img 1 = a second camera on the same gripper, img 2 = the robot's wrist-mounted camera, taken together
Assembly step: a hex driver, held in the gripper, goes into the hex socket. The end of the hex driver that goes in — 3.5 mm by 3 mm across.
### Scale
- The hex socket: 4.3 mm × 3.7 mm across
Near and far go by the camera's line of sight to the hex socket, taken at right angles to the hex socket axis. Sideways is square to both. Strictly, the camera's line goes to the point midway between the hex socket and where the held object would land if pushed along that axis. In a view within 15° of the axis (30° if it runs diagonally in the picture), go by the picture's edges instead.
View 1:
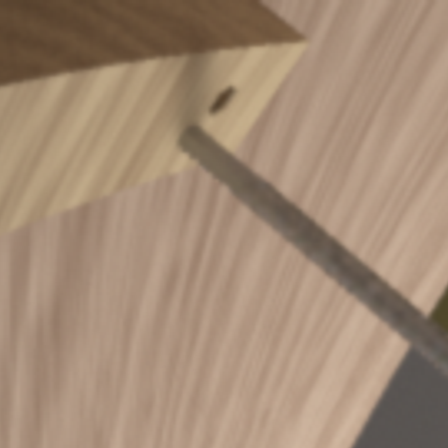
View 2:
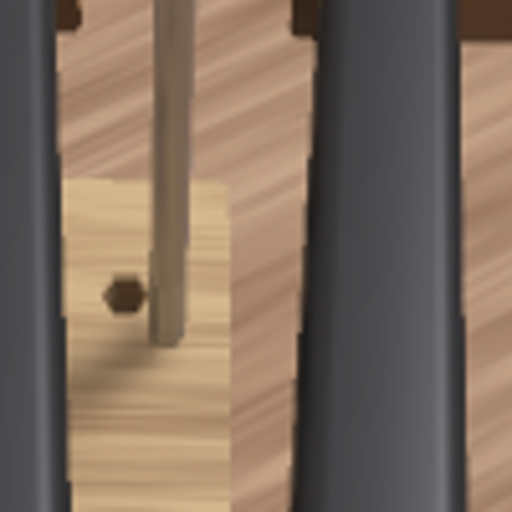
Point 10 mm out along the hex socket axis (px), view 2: (125, 232)
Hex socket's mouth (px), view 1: (223, 100)
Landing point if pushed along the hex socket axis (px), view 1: (185, 134)
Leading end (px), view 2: (166, 334)
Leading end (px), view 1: (186, 135)

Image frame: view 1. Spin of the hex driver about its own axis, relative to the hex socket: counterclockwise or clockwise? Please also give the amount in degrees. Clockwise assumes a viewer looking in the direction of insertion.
Unclear from this view: somewhere between 14° clockwise and 22° counterclockwise. A closer look or another angle would help.
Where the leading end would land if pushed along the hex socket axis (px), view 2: (166, 335)
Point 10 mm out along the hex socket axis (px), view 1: (282, 149)
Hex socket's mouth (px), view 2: (125, 295)
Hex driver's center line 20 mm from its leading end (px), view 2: (170, 205)
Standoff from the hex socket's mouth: 0 mm

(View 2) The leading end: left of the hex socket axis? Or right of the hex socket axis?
Right
